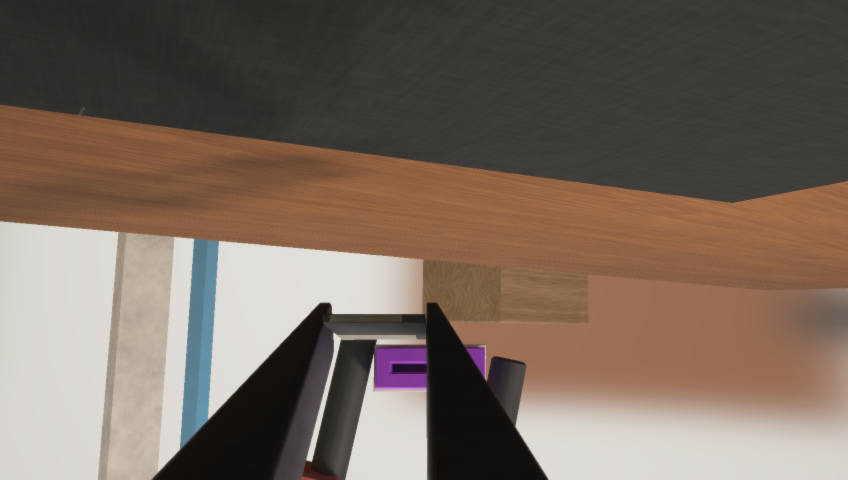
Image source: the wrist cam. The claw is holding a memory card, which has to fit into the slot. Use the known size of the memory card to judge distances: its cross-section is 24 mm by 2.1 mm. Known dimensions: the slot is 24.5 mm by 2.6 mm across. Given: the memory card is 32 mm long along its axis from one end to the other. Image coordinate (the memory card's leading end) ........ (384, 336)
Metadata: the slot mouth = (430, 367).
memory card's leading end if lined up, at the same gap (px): (431, 367)
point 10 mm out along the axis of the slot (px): (430, 367)
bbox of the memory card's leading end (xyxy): [342, 332, 426, 339]
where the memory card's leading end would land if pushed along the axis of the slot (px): (388, 339)

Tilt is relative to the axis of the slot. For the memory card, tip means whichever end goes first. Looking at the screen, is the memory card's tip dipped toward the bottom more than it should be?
Yes

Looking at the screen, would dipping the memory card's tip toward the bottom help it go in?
No
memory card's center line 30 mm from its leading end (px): (374, 319)

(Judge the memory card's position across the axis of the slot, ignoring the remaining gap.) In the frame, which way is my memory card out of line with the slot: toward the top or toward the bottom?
top

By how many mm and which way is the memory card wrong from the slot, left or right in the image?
13.2 mm left
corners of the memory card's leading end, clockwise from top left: (342, 332), (426, 332), (426, 339), (342, 339)
